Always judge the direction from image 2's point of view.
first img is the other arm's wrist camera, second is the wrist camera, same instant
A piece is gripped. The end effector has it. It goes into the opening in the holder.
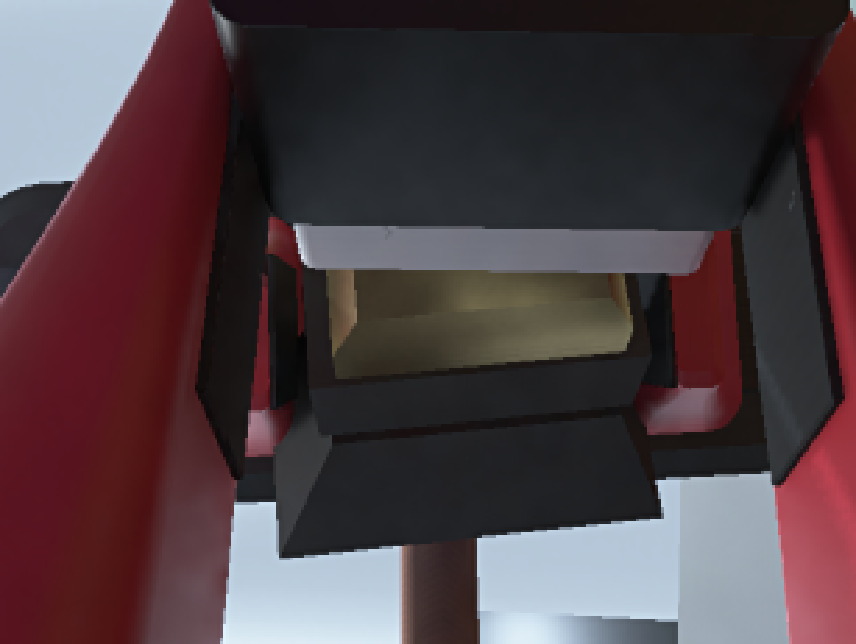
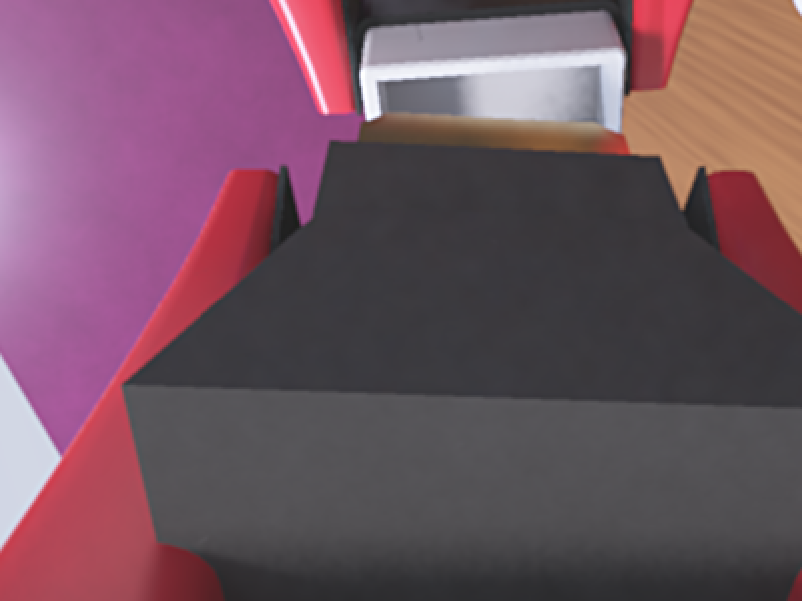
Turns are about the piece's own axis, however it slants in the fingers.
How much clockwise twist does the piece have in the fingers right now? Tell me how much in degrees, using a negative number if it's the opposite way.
3

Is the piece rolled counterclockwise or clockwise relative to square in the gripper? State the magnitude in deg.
clockwise, 3°

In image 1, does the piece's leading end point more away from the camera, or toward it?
toward
